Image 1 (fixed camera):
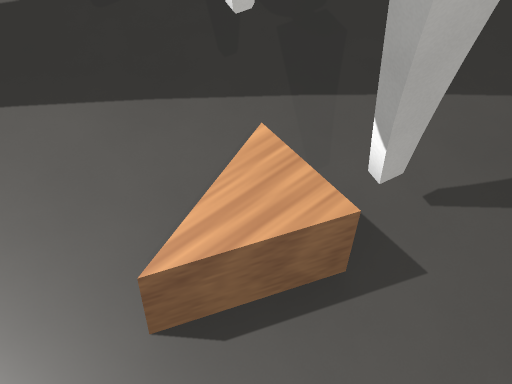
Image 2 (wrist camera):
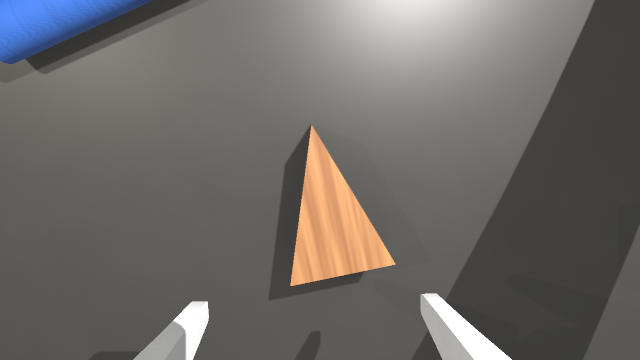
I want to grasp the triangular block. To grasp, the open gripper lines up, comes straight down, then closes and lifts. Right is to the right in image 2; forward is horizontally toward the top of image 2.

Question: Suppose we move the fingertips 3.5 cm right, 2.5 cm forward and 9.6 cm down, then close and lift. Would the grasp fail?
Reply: Yes

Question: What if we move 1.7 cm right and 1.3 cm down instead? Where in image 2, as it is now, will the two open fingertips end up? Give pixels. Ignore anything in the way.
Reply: [262, 291] and [454, 285]

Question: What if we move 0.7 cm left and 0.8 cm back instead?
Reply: [190, 331] and [401, 323]

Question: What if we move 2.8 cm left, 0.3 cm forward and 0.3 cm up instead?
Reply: [121, 305] and [341, 297]

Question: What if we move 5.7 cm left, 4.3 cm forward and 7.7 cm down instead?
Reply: [132, 161] and [274, 157]

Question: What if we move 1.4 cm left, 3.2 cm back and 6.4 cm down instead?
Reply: [215, 305] and [356, 300]

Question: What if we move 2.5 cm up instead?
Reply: [185, 354] and [445, 344]

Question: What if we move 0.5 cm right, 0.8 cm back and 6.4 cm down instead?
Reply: [250, 261] and [393, 256]
